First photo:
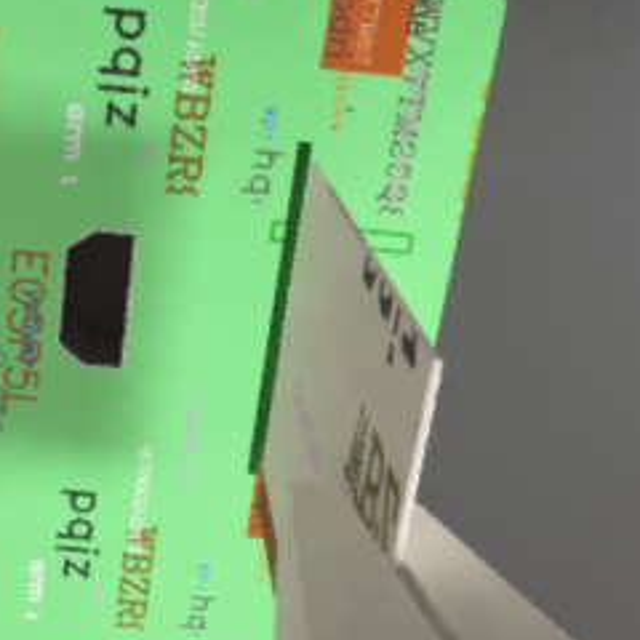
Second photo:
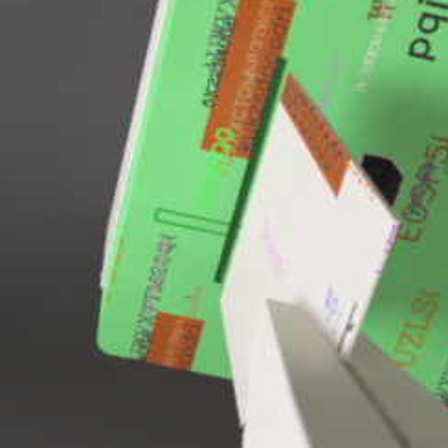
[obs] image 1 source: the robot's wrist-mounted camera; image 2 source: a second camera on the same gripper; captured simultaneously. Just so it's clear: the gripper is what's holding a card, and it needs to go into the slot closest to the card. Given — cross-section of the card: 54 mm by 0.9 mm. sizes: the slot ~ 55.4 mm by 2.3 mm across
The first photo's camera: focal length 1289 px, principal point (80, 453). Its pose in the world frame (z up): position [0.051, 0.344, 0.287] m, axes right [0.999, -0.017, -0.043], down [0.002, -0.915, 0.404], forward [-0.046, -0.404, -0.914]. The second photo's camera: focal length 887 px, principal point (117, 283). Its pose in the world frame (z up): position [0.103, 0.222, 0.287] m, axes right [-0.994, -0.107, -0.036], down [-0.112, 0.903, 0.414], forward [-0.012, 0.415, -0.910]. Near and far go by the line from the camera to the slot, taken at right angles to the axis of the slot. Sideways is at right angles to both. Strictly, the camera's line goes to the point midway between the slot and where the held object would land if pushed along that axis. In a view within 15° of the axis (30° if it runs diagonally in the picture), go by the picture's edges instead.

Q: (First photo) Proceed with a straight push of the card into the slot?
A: Yes. It's lined up and straight, so guide it straight in.
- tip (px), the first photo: (285, 340)
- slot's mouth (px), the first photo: (277, 317)
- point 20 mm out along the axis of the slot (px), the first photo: (291, 359)
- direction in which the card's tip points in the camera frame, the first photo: [0.05, -0.40, 0.92]
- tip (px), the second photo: (254, 193)
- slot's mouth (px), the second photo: (248, 176)
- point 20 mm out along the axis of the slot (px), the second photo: (257, 205)
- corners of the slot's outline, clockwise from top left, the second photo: (277, 56), (287, 59), (222, 283), (213, 281)
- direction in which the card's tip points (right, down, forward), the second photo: [0.03, -0.42, 0.91]
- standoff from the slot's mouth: 11.7 mm
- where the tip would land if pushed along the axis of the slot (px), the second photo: (248, 176)
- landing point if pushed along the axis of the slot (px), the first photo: (277, 316)
